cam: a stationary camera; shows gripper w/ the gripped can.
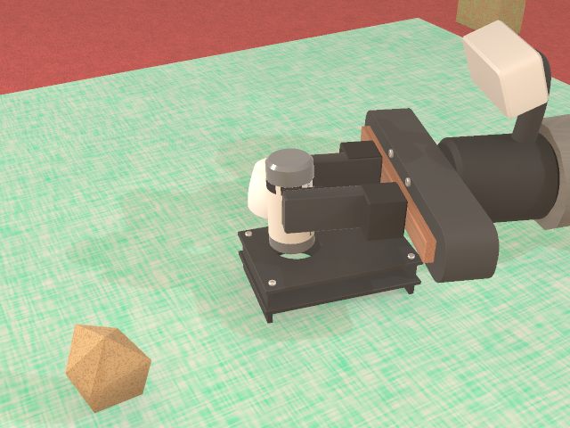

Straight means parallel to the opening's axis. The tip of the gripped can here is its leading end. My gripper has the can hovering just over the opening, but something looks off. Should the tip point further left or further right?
Further left.
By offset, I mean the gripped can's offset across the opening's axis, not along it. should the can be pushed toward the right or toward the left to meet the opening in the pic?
toward the right
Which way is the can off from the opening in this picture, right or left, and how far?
Left, 2 mm
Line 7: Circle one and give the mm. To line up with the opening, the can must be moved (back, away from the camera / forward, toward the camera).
Back, away from the camera, 4 mm
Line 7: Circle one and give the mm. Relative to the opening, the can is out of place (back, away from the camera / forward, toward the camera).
Forward, toward the camera, 4 mm
